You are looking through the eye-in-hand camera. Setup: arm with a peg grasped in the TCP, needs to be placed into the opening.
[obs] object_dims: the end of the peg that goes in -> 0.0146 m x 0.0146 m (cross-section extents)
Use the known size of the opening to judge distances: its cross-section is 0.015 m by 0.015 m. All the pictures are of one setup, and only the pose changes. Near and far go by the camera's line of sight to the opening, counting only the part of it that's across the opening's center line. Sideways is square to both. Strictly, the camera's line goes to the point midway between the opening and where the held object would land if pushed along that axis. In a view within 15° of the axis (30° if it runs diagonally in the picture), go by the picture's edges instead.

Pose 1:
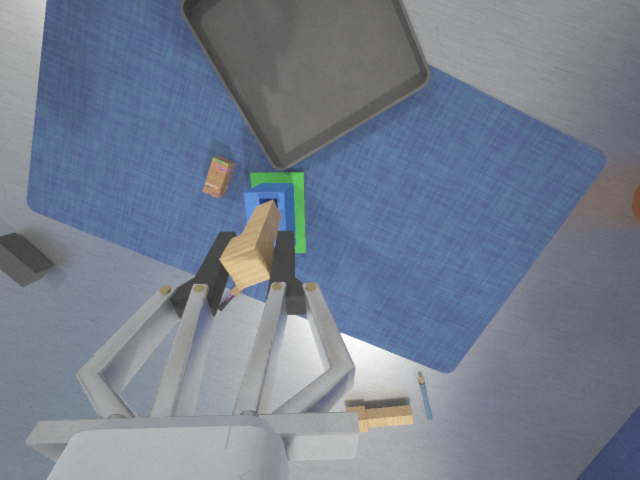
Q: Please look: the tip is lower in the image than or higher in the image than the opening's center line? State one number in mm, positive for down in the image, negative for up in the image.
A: 0.1
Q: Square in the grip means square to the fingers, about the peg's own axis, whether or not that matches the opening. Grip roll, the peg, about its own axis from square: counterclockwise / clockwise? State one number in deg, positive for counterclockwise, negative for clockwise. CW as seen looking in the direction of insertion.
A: 22
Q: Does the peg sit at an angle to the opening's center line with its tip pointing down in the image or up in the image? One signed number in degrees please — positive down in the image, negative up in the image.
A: -9
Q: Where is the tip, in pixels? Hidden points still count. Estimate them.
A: (269, 210)
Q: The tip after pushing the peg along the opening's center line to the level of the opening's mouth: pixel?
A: (272, 207)
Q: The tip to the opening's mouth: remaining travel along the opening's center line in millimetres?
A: Hard to tell at this size: probably 0 to 18 mm. A closer look would help.

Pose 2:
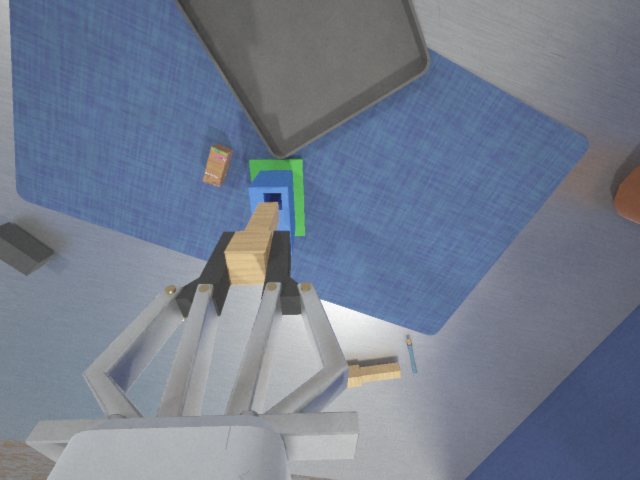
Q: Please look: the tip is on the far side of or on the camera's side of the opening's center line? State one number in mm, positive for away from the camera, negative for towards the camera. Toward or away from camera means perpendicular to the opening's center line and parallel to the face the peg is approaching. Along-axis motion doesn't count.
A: 0.0
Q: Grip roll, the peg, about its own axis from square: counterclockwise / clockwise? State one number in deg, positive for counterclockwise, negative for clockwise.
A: 0
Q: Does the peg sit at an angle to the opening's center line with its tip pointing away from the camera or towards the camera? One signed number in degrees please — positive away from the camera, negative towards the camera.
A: 0
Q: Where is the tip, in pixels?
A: (269, 210)
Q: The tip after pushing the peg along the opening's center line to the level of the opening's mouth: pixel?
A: (272, 201)
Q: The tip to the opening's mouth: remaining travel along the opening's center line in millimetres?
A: 21.6 mm
